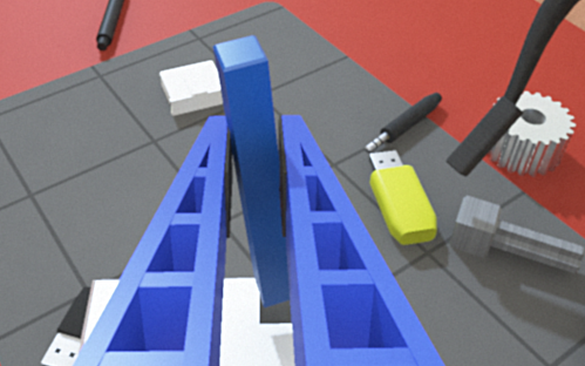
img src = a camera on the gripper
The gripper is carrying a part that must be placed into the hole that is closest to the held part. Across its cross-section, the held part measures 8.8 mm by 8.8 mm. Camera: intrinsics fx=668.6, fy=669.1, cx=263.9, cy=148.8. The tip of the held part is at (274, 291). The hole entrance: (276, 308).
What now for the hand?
Swing the part's tail end 5° right, pivoting on its leading end. Twist it 16° clockwise, as seen from its tail end. Move the part 1 mm right. Then push it straight in.
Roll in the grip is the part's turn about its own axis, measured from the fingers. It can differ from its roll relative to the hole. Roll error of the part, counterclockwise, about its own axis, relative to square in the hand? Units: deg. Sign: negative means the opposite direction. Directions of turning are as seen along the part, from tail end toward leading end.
+16
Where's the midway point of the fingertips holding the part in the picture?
(255, 146)
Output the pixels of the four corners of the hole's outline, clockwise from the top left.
(258, 294), (292, 293), (294, 323), (259, 324)
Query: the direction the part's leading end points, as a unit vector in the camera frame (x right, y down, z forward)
[0.09, 0.71, 0.70]
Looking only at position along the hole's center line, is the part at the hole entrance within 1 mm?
No
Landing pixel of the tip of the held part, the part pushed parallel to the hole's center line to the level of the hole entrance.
(274, 308)
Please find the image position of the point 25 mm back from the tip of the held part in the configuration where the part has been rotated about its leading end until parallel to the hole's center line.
(276, 235)
